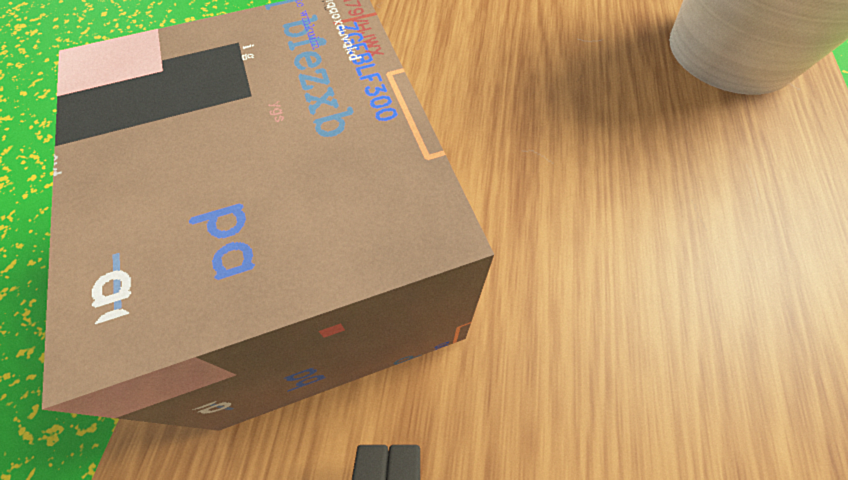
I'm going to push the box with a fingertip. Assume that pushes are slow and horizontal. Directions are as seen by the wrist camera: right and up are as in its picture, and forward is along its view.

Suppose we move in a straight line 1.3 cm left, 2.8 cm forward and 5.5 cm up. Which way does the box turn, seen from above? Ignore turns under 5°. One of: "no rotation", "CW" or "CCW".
CCW

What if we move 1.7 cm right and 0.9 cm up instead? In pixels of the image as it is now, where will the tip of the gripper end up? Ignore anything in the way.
(449, 431)

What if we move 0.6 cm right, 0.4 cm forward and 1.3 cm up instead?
(412, 408)

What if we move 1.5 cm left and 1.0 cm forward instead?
(341, 446)
